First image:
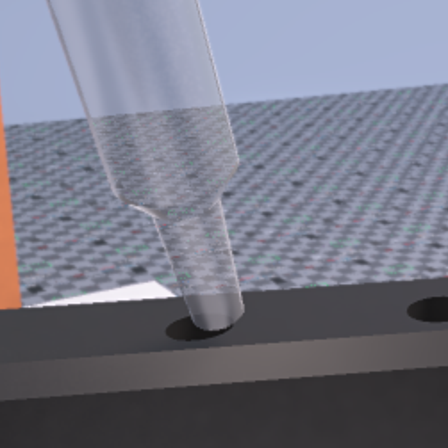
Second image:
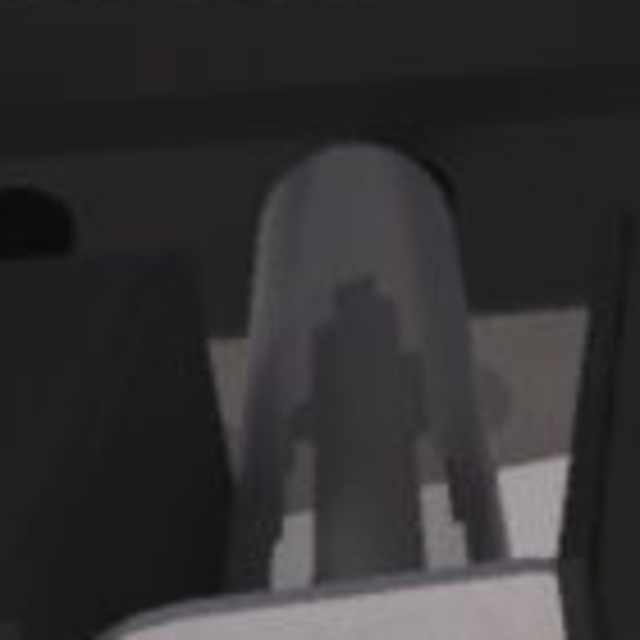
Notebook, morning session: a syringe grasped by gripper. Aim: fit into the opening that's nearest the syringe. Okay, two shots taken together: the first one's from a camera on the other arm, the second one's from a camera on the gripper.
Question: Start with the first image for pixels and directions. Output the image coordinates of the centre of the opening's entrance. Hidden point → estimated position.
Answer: [199, 326]
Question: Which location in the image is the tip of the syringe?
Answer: [218, 313]
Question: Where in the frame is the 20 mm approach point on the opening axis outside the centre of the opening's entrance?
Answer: [170, 123]
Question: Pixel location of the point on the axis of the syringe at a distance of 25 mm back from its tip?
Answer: [144, 69]
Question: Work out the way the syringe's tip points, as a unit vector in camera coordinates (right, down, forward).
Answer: [0.08, 0.80, 0.60]
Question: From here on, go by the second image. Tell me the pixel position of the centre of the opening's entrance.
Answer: [403, 201]
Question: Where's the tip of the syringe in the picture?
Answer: [354, 176]
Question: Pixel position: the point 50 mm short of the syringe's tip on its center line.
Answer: [363, 416]
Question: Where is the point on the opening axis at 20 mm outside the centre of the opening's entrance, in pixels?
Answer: [398, 376]
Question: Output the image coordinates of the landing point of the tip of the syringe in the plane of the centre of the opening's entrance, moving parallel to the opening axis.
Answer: [355, 154]
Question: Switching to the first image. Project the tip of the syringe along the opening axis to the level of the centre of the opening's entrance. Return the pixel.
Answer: [222, 340]
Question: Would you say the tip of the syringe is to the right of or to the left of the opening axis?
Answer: right
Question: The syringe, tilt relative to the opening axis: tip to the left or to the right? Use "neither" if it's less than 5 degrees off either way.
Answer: right
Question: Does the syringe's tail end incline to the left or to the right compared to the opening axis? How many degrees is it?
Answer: left, 7 degrees
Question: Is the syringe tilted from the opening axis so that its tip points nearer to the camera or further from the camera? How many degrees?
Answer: further, 16 degrees
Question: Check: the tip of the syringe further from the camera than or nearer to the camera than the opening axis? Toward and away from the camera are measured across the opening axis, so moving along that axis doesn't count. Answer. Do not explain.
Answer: nearer
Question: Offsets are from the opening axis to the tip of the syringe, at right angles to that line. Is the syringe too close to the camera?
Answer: Yes.
